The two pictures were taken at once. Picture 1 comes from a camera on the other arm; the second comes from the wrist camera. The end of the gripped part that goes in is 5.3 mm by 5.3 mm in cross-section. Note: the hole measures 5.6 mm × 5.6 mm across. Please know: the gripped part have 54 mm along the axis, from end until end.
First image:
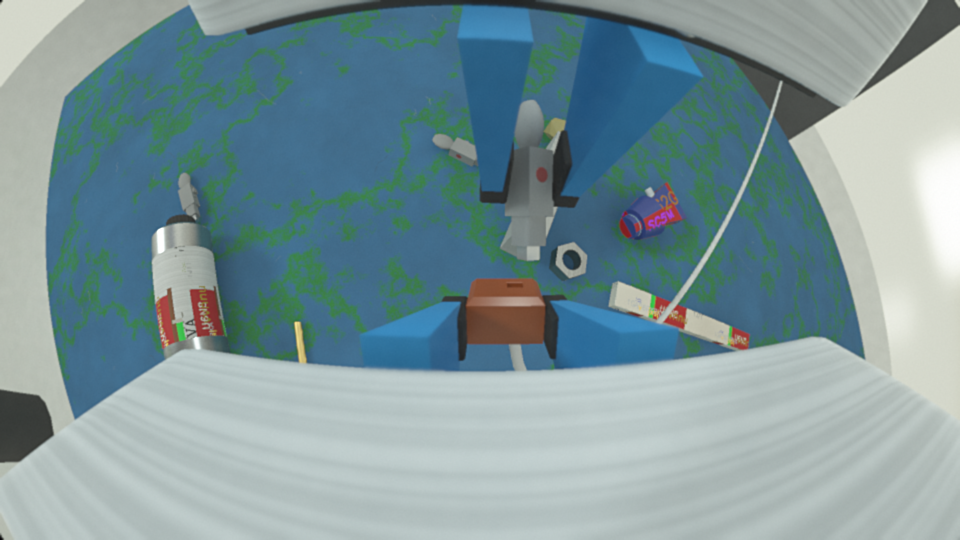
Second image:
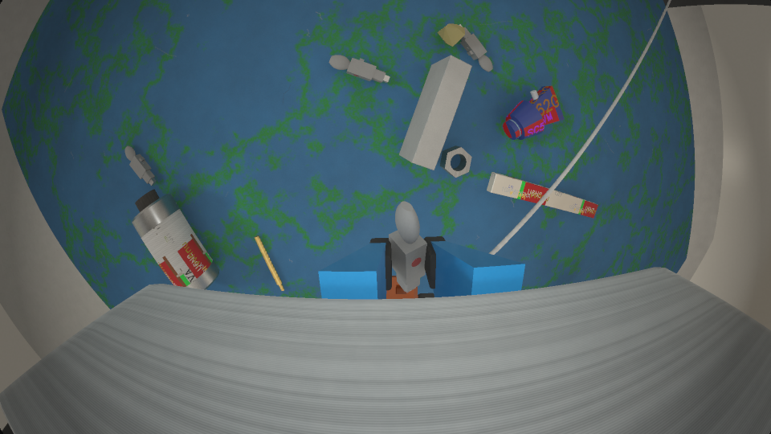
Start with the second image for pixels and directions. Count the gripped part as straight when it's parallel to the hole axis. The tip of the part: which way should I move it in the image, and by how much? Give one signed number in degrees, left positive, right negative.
-2°

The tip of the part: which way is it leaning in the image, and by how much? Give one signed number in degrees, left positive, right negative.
2°

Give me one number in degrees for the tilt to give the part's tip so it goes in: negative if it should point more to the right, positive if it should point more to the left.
-2°

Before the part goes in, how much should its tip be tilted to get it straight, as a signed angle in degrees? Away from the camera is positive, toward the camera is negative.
+7°

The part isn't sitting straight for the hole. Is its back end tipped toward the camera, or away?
Away

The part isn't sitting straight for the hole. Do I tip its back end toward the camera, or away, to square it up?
Toward

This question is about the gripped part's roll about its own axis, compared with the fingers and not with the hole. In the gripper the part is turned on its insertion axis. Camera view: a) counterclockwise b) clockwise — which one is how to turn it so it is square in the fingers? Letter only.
b

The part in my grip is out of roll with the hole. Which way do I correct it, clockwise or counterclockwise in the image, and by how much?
Clockwise, by 34°.

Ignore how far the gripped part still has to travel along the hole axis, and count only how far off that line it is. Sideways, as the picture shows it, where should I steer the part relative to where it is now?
Further left

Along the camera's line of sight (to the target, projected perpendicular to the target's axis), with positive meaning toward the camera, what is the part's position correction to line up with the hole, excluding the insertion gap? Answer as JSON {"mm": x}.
{"mm": -3.8}
